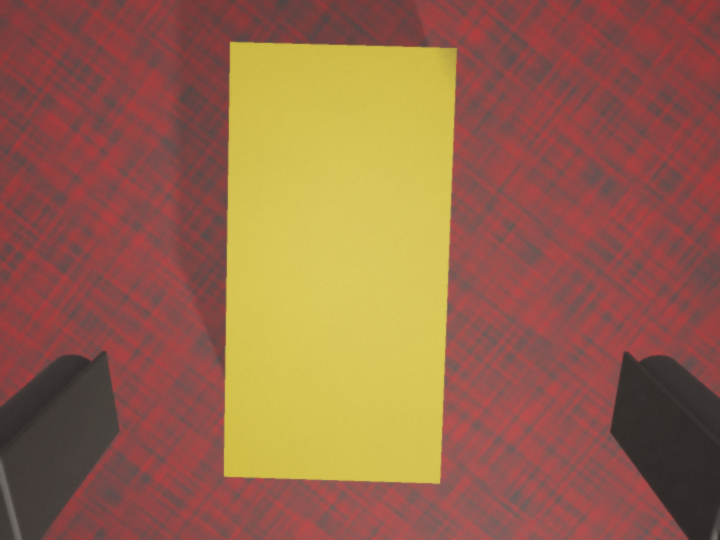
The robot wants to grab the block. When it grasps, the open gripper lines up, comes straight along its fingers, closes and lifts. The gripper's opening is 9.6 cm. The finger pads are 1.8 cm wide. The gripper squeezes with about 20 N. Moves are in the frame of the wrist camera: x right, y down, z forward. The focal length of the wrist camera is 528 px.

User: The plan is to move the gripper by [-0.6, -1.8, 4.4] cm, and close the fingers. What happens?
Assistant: It's held firmly, and lifts cleanly.

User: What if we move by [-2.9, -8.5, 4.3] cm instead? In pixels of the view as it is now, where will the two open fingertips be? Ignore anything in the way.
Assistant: [79, 45] and [431, 44]

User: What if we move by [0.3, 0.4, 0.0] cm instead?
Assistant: [130, 411] and [633, 412]

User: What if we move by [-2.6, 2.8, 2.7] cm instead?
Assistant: [56, 481] and [452, 482]
